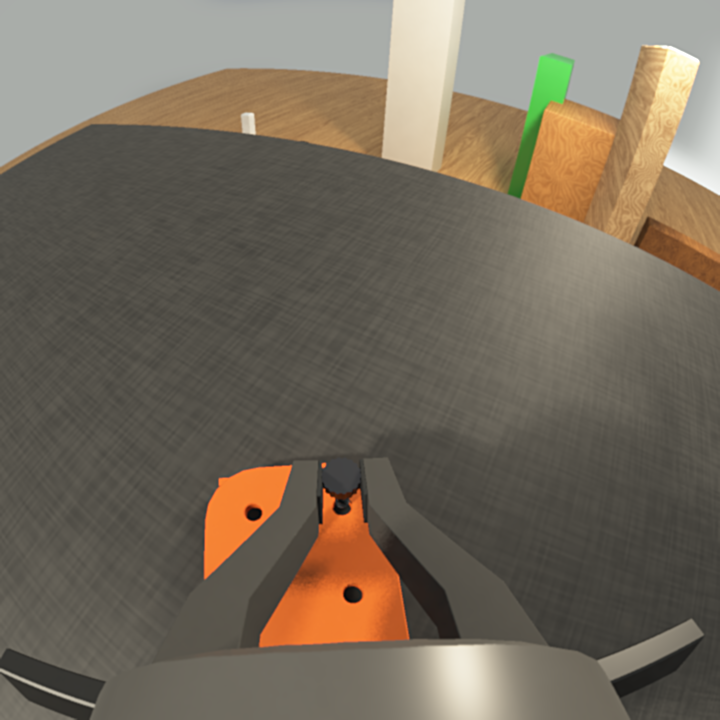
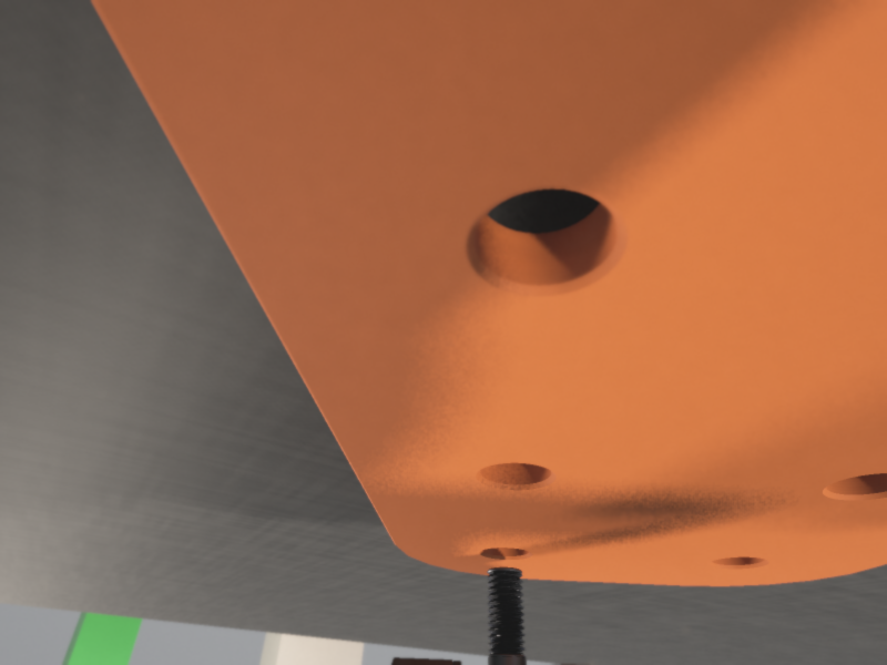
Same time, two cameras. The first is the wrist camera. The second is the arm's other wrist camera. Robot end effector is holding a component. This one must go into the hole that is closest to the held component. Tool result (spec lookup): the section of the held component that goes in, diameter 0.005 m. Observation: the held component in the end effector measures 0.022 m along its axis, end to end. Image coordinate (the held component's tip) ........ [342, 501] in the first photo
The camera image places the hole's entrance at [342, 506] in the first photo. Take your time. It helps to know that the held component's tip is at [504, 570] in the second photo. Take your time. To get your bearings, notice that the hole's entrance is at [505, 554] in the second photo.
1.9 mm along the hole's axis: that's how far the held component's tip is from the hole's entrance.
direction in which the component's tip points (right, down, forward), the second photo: [0.03, -0.83, 0.55]
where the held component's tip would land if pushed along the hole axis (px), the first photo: [342, 503]
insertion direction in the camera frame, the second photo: [0.05, -0.83, 0.55]
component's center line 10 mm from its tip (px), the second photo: [507, 653]
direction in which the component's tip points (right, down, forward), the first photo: [-0.02, 0.64, 0.76]
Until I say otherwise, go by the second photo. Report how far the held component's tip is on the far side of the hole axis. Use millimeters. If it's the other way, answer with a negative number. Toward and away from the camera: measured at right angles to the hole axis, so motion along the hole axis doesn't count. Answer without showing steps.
1.1
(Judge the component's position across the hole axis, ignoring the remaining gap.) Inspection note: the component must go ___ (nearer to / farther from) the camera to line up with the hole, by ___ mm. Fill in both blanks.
Nearer to, 1.1 mm
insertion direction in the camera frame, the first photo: [-0.04, 0.64, 0.76]
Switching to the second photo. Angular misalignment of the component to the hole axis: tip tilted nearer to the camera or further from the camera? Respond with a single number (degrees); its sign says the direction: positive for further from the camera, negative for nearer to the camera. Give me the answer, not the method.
-0.1
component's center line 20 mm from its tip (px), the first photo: [341, 478]
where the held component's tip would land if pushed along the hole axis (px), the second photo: [504, 555]
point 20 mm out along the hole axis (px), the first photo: [342, 484]
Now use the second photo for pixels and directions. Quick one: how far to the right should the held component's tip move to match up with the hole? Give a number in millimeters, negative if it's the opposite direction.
0.2
